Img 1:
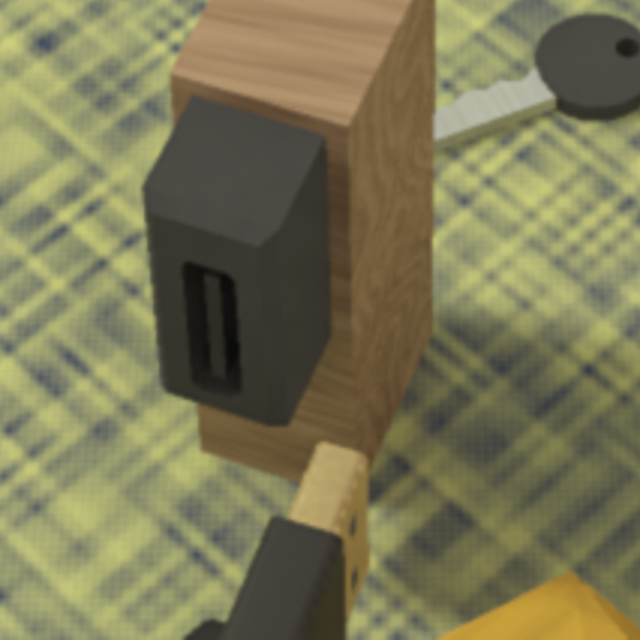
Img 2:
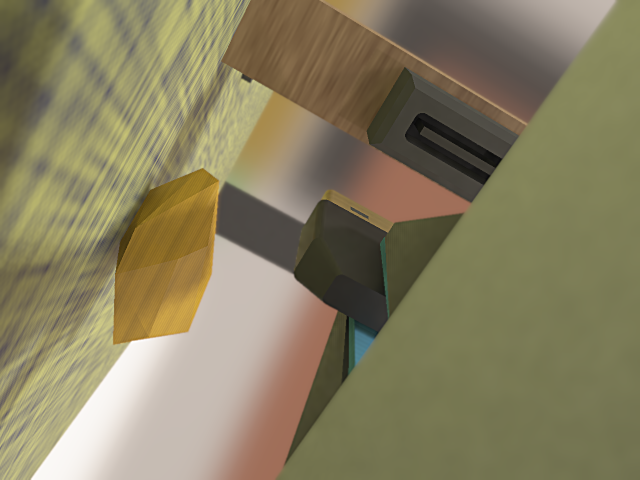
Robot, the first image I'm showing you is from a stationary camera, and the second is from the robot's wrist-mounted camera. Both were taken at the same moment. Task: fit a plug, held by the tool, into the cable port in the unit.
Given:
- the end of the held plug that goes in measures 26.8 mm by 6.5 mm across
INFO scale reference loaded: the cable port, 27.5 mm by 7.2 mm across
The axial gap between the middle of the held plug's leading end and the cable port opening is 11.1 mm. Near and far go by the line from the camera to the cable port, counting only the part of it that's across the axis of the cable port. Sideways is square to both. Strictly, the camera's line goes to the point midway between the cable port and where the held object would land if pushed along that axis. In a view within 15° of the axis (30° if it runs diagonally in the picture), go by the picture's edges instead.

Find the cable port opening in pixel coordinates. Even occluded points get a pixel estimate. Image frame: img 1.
(212, 332)
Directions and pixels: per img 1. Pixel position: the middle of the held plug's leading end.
(344, 506)
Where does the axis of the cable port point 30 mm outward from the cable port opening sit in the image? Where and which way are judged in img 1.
(111, 532)
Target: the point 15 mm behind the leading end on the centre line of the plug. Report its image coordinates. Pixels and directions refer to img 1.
(301, 610)
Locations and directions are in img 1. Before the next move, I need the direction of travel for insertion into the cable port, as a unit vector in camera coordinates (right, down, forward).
[0.35, -0.66, 0.66]
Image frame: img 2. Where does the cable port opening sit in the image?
(462, 154)
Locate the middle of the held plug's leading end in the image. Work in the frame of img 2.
(374, 228)
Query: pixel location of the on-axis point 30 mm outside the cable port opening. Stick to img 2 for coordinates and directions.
(494, 194)
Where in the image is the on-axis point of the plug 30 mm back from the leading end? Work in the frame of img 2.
(381, 294)
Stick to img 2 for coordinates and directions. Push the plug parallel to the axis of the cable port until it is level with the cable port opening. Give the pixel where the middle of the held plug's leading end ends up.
(372, 211)
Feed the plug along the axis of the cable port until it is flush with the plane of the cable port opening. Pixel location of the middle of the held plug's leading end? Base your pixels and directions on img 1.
(377, 433)
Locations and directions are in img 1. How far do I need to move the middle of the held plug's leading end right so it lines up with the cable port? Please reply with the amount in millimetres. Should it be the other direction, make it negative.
-23.8
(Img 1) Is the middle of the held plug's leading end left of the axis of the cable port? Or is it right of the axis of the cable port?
right
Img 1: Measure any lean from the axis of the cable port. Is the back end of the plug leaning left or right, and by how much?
Right, 2°
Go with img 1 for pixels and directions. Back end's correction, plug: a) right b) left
b
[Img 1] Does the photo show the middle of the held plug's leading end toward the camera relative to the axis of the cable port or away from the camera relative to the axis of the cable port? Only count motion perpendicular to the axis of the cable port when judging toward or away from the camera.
away
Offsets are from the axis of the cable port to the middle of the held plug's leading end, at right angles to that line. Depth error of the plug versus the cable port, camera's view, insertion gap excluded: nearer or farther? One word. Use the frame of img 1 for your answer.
farther
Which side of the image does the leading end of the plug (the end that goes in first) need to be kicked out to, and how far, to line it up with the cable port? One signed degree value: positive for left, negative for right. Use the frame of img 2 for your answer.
2°
